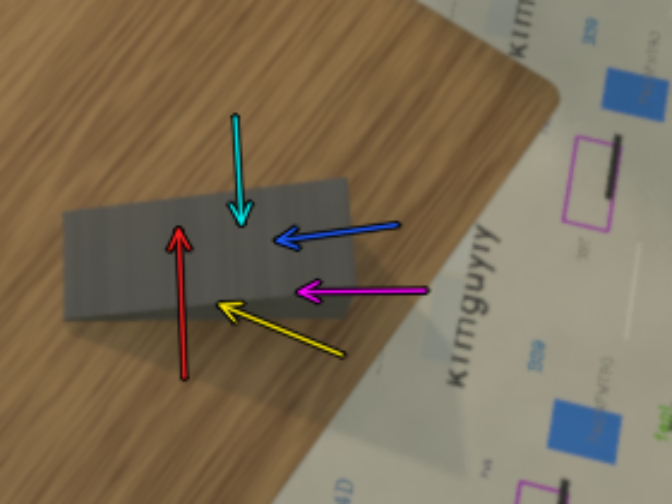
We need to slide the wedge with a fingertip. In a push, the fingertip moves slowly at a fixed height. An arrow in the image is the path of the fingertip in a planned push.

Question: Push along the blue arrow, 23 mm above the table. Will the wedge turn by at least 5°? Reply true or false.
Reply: false

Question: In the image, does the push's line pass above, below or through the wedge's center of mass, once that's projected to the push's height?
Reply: Through it

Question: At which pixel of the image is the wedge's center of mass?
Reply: (242, 254)

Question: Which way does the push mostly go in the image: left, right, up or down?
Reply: left
